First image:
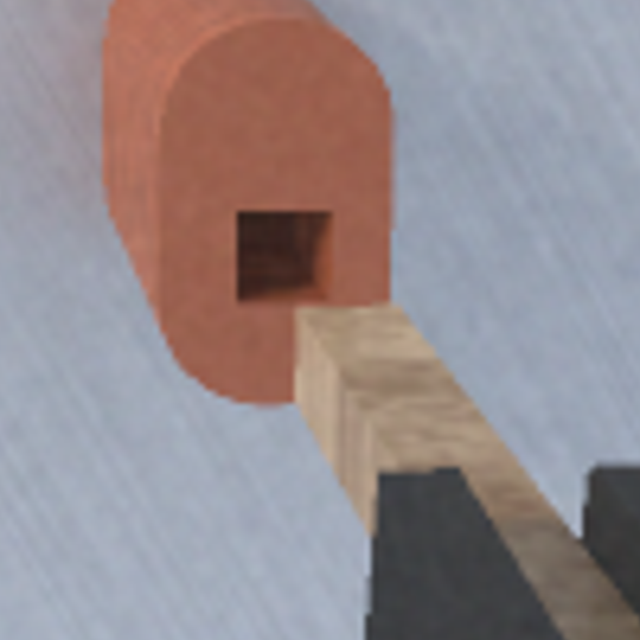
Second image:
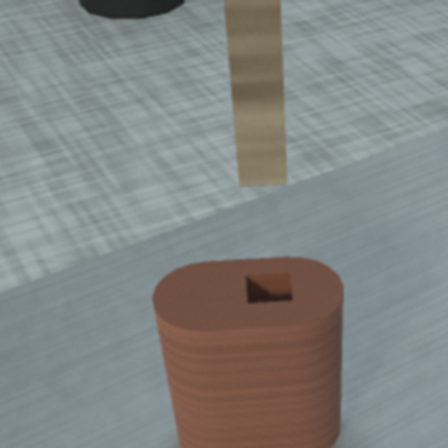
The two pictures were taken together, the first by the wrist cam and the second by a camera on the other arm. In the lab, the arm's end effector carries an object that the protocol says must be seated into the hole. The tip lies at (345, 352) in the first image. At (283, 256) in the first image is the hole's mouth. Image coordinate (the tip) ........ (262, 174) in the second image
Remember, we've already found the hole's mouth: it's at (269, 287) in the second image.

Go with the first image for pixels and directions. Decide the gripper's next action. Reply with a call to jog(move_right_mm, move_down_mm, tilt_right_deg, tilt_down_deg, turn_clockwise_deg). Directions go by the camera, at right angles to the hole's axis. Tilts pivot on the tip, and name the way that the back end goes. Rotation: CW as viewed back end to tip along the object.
jog(0.1, 0.0, 0, 0, 0)
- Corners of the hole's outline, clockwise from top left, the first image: (236, 211), (332, 209), (330, 301), (235, 303)
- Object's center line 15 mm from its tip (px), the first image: (395, 429)
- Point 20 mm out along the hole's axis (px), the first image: (337, 338)
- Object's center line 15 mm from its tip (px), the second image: (256, 84)
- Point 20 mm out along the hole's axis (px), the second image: (263, 190)
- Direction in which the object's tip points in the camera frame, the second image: [-0.01, 0.70, 0.72]
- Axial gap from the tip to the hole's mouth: 23.0 mm
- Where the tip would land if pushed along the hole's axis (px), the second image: (269, 288)
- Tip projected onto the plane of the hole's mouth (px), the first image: (283, 256)
